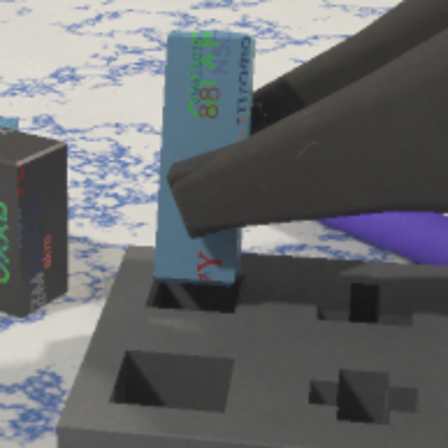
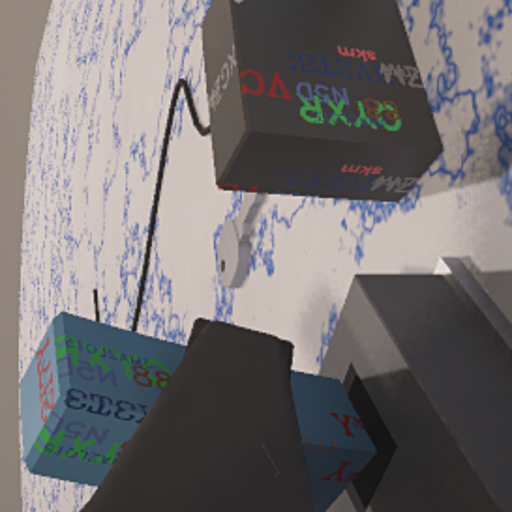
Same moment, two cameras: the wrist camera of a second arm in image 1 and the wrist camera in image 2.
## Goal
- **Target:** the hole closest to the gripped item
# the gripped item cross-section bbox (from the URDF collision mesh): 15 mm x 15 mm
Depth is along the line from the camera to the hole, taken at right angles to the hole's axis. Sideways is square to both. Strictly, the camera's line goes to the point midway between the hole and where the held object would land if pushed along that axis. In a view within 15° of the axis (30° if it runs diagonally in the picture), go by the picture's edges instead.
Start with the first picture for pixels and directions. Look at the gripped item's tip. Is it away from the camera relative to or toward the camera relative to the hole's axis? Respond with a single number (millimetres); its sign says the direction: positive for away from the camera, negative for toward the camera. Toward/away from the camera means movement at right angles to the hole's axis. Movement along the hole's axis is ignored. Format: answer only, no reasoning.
-1.0
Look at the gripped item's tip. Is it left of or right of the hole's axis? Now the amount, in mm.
0.0 mm
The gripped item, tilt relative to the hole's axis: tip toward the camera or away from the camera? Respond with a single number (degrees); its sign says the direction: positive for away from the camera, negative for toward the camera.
-16.0
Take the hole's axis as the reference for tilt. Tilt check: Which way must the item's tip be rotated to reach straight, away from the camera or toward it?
The tip must be rotated 16.0° away from the camera.
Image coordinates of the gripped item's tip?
(197, 278)
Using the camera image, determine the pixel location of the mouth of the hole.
(197, 290)
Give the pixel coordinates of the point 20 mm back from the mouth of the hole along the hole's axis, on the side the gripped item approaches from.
(200, 193)
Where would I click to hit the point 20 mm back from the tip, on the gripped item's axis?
(203, 173)
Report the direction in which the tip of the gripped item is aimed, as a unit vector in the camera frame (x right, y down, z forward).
[-0.04, 0.97, 0.22]
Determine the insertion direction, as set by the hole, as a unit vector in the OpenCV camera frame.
[0.02, 0.88, 0.48]
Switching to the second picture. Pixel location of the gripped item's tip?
(336, 447)
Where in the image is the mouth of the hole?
(355, 441)
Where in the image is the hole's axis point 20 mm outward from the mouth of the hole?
(227, 450)
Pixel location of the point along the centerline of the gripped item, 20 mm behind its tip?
(218, 429)
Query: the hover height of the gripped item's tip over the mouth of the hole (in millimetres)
3.0 mm
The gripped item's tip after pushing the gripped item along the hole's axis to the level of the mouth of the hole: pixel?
(354, 446)
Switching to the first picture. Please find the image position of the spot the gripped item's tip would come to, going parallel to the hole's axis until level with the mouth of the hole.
(196, 292)
